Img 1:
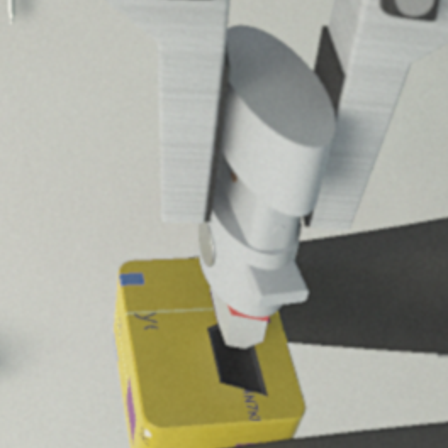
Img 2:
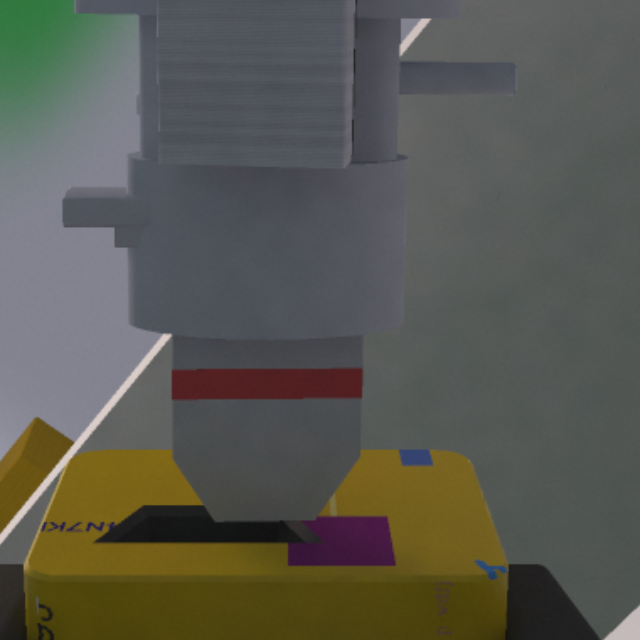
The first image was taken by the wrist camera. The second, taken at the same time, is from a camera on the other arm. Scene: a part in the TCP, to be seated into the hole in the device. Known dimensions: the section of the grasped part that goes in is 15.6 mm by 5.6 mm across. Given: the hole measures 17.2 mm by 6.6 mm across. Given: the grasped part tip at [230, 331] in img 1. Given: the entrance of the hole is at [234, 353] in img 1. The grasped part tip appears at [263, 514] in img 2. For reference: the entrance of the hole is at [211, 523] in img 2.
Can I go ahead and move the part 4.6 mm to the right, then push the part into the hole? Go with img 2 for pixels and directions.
No. That move goes the wrong way. Swing the part's tail end 2.4° toward the viewer, pivoting on its tip. Roll it 4.5° clockwise, as seen from its tail end. Shift the part 4.6 mm to the left. Then slide it straight in.
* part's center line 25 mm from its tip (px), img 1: [248, 230]
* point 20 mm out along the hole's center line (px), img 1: [255, 277]
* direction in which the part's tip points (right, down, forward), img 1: [-0.03, 0.56, 0.83]
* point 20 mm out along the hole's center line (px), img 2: [207, 298]
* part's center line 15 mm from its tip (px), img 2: [265, 345]
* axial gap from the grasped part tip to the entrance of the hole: 0.8 mm
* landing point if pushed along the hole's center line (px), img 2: [263, 523]
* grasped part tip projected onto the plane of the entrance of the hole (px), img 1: [229, 333]
